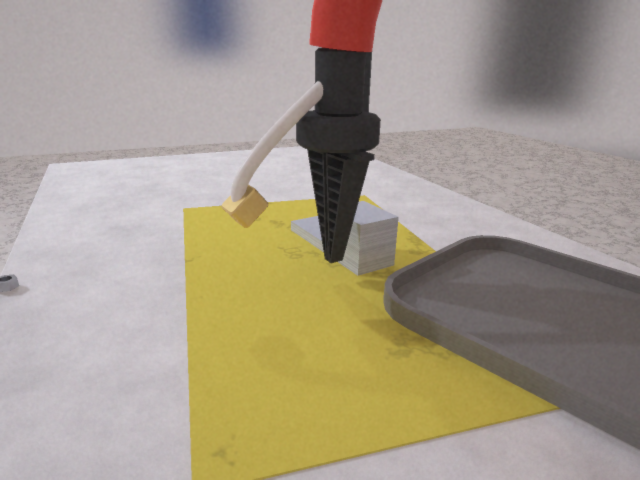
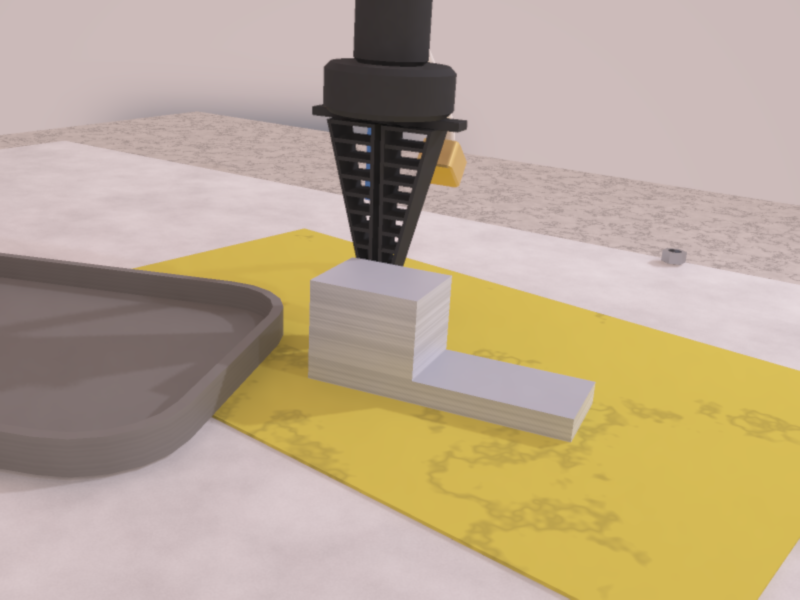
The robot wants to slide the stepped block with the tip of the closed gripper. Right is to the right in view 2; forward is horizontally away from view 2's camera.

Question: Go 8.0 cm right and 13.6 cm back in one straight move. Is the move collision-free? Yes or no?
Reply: No
